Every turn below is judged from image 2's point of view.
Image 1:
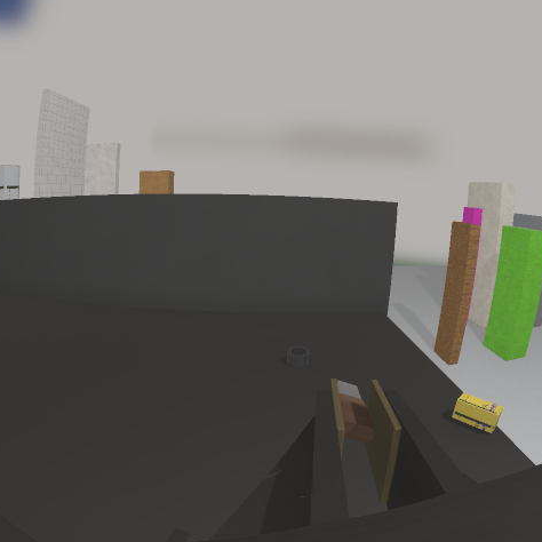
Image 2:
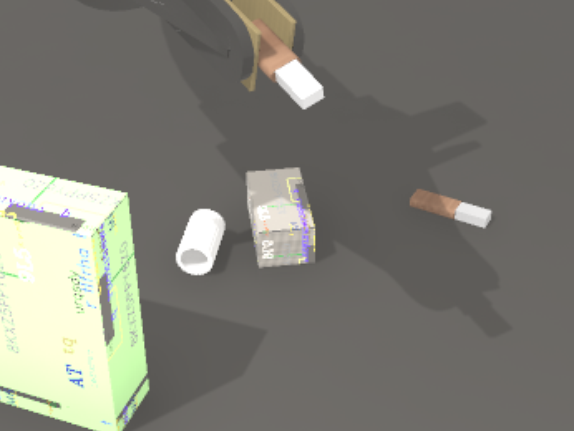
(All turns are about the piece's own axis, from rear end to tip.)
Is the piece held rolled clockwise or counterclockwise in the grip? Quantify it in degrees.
Counterclockwise, 16.5°
